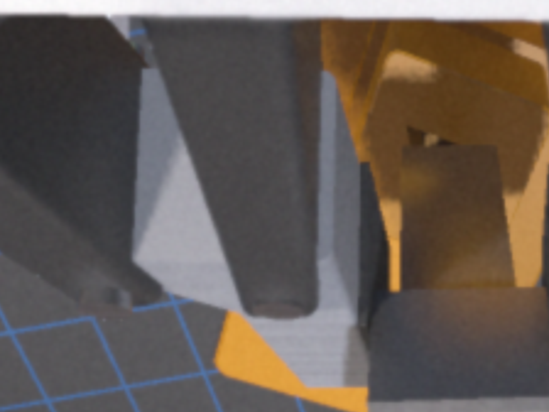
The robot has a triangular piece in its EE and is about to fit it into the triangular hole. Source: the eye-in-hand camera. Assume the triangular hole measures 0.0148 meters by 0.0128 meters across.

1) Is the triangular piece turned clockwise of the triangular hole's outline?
No.
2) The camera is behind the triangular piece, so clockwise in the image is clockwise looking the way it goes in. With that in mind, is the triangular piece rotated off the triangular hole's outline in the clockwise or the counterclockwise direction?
It's rotated off in the counterclockwise direction.
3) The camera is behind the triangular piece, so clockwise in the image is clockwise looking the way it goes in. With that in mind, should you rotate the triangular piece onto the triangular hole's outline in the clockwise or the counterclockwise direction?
Rotate it in the clockwise direction.
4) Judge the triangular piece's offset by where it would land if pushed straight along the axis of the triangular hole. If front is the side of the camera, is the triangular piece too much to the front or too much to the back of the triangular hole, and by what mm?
Too much to the front, 2.8 mm.
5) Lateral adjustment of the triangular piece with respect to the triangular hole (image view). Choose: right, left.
Left
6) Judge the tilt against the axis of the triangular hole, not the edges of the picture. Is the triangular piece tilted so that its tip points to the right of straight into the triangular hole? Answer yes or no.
no
